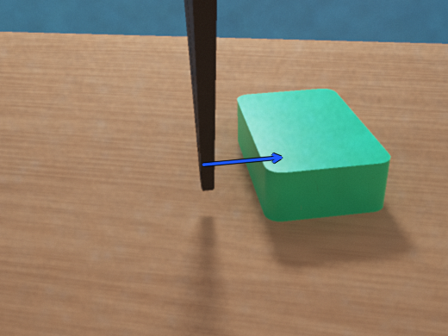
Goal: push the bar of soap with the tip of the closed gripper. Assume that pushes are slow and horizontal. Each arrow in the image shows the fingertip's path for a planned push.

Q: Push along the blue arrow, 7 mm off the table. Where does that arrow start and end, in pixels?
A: From (203, 164) to (280, 157)

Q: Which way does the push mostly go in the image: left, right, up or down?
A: right

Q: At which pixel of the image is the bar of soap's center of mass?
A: (303, 146)

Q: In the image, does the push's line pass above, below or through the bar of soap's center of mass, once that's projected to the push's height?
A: Through it

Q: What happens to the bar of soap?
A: It slides along with almost no turn.
